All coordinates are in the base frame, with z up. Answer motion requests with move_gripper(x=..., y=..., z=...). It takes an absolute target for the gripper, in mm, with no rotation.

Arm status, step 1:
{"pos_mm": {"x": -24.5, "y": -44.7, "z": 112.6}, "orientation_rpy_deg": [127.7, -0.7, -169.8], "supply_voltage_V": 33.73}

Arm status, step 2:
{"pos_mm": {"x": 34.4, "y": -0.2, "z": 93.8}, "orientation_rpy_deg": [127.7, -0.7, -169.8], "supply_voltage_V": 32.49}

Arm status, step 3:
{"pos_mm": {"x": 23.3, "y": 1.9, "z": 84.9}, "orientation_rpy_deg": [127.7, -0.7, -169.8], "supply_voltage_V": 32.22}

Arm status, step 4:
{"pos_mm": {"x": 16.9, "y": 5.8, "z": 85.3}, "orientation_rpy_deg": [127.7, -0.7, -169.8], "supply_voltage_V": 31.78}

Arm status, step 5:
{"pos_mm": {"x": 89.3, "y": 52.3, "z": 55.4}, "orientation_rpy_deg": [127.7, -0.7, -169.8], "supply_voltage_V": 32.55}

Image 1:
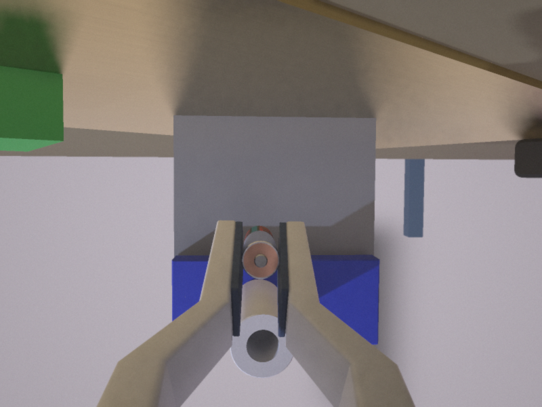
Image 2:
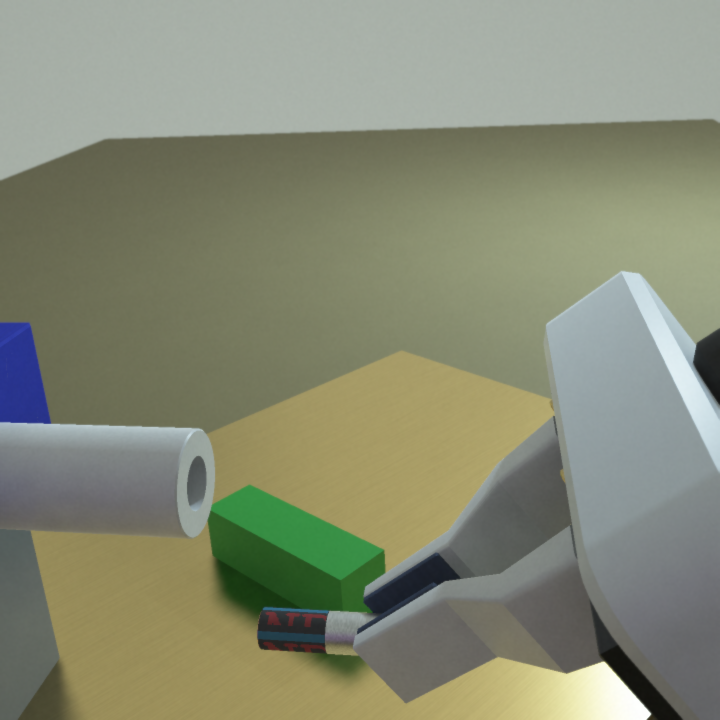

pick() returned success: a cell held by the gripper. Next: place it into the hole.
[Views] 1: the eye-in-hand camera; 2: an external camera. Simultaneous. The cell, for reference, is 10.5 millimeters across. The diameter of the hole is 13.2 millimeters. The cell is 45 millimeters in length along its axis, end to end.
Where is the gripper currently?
{"x": 89.3, "y": 52.3, "z": 55.4}
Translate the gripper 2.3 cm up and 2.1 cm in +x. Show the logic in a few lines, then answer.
Now at {"x": 89.3, "y": 52.3, "z": 55.4}
Move by {"x": 21.0, "y": 0.0, "z": 23.0}
x: 89.3 + 21.0 = 110.3
y: 52.3 + 0.0 = 52.3
z: 55.4 + 23.0 = 78.4
=> move_gripper(x=110.3, y=52.3, z=78.4)
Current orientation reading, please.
[127.7, -0.7, -169.8]
